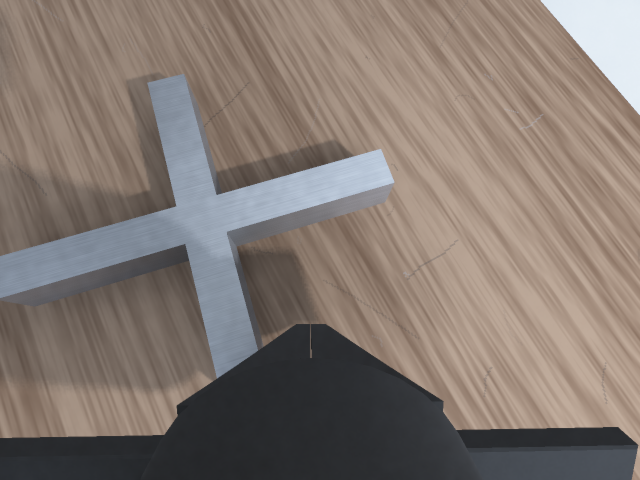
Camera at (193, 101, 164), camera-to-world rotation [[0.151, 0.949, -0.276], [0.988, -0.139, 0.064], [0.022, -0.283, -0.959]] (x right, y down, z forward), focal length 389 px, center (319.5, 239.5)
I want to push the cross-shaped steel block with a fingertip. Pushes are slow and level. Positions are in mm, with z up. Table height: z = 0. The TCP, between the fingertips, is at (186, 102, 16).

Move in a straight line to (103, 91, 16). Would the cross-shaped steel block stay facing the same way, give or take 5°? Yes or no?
No
